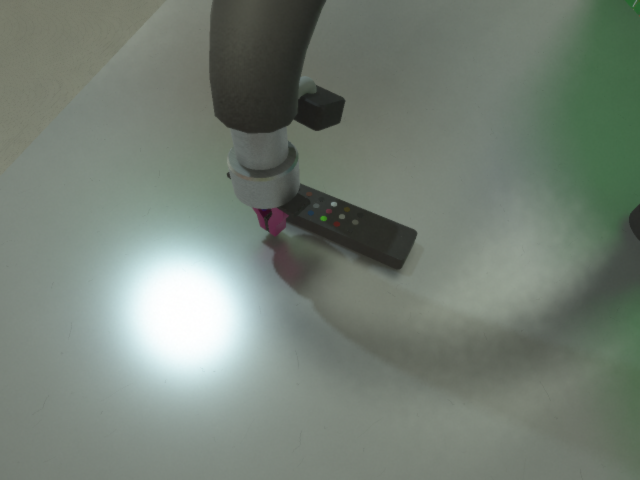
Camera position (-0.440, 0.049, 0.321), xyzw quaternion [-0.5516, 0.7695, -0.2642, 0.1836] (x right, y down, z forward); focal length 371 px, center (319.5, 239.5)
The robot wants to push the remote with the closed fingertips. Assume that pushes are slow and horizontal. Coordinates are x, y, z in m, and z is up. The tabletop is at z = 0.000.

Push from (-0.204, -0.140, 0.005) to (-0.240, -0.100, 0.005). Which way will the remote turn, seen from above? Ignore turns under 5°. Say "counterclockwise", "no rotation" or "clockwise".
clockwise
